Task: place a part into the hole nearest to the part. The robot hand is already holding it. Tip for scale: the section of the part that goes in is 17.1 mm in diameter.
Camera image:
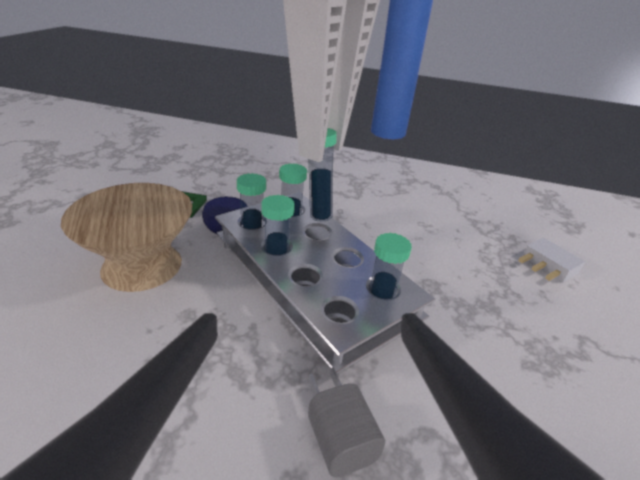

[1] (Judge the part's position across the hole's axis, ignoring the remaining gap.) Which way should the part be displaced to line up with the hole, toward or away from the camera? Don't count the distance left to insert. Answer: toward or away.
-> toward
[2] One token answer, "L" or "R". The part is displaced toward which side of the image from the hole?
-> R
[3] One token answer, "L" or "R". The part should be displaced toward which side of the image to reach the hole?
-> L
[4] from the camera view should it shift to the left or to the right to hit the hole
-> to the left
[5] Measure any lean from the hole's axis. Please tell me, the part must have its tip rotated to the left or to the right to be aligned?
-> To the left.
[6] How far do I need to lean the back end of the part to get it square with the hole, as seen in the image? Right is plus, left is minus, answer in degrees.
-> 5°
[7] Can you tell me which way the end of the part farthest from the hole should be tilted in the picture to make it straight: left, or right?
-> Right
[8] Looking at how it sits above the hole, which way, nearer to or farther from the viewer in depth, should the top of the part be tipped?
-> Toward the viewer
